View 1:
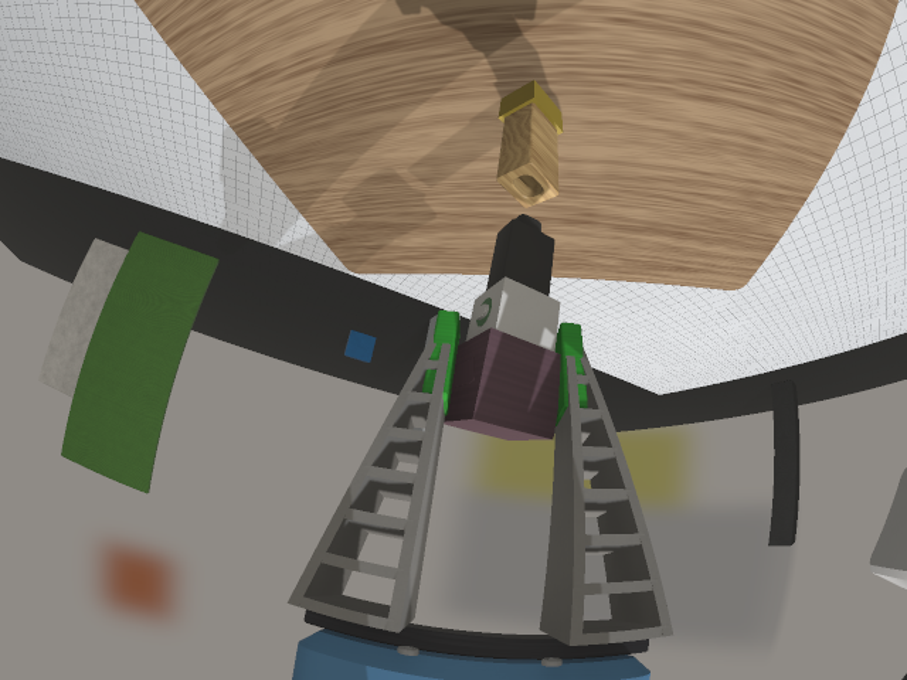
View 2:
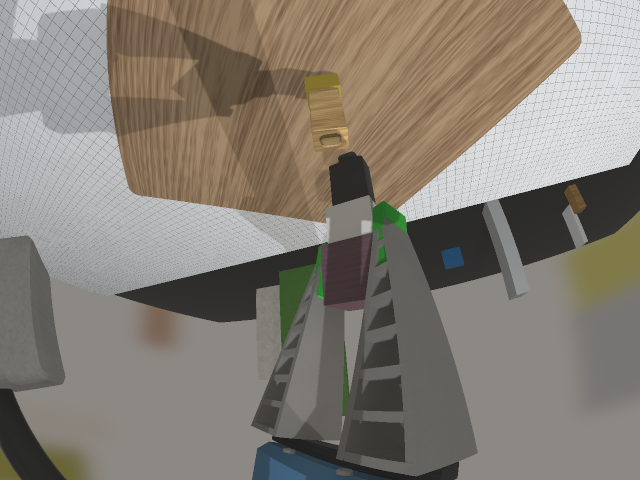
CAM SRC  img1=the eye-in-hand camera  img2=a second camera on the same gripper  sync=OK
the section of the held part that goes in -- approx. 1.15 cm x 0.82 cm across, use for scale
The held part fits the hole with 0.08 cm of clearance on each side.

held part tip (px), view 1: (528, 222)
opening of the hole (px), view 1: (527, 187)
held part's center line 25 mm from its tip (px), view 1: (520, 270)
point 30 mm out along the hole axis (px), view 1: (524, 242)
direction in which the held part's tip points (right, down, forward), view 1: [0.21, -0.92, 0.33]
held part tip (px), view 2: (347, 157)
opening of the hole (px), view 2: (330, 140)
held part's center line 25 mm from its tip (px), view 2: (352, 190)
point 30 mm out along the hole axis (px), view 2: (336, 176)
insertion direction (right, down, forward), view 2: [-0.07, -0.90, 0.44]
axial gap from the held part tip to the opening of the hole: 10.9 mm
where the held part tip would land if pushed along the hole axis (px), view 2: (345, 144)
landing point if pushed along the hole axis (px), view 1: (529, 203)
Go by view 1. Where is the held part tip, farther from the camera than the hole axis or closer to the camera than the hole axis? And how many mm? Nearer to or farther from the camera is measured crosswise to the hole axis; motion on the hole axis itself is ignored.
10.4 mm farther
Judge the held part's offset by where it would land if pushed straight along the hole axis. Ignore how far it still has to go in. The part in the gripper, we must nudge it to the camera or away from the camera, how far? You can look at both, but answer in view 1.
To the camera, 10.4 mm.
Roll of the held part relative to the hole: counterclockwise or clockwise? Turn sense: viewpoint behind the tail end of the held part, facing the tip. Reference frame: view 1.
counterclockwise
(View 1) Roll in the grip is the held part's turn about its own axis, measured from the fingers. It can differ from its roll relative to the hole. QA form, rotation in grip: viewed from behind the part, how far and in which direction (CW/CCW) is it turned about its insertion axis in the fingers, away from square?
25.8° CW
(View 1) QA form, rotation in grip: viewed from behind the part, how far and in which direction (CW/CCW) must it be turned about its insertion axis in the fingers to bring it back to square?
25.8° CCW
